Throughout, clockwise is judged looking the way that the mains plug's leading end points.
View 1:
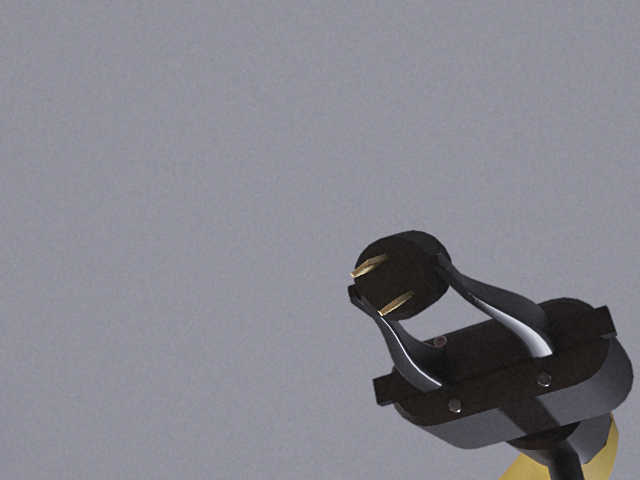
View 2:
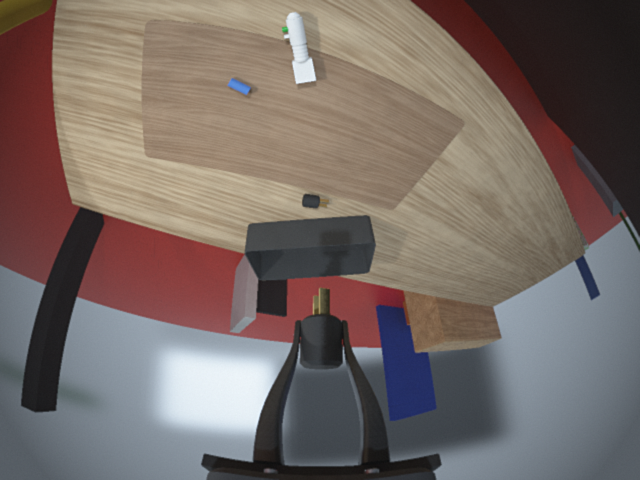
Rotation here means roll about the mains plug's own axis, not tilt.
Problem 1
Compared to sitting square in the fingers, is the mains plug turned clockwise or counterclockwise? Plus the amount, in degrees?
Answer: 17.0° clockwise
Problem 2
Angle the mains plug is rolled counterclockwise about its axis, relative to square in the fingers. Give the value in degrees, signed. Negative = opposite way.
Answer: -17.0
